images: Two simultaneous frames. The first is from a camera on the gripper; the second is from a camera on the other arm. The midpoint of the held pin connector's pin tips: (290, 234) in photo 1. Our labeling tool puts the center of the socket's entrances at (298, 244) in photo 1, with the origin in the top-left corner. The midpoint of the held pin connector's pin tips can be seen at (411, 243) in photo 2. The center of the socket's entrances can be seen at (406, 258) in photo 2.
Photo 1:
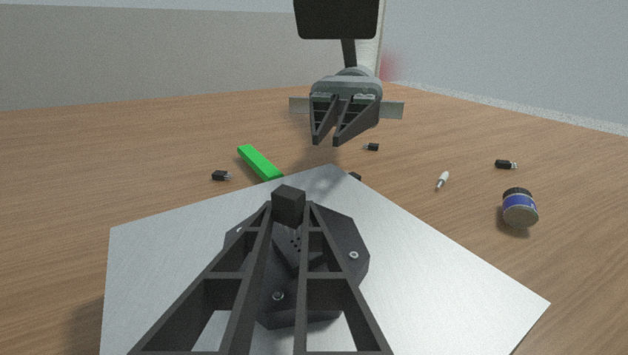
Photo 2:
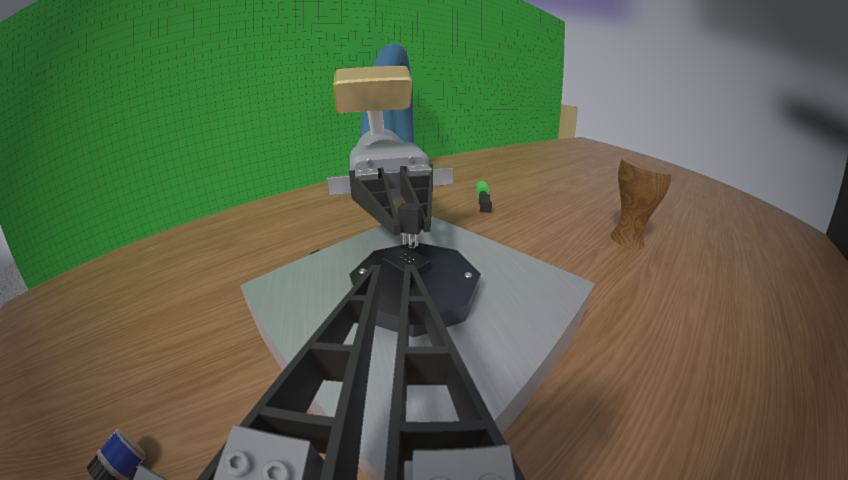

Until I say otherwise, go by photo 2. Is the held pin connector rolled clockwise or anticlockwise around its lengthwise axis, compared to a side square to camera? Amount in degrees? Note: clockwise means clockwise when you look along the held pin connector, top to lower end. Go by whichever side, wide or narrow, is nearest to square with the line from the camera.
Unclear from this view: probably between 43° clockwise and 12° clockwise. I'd look again from closer, or from another side.
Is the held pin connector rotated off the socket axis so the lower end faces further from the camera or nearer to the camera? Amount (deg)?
Nearer, 1°
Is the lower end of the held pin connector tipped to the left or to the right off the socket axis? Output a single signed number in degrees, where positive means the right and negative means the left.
1
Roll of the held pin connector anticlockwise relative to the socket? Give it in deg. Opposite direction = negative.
28
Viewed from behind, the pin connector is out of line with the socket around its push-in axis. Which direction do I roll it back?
Clockwise
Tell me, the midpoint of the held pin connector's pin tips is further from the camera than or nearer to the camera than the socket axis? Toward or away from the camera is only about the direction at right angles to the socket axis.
Further
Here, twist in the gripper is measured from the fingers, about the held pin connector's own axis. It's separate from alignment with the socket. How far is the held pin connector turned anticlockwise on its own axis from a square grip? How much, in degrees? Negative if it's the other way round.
-29
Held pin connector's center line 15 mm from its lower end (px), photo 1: (288, 207)
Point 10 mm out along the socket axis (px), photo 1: (298, 227)
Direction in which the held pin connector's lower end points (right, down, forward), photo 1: [-0.01, 0.86, 0.51]
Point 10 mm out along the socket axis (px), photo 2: (406, 243)
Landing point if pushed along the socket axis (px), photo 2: (411, 256)
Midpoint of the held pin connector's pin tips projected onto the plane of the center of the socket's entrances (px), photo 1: (291, 248)
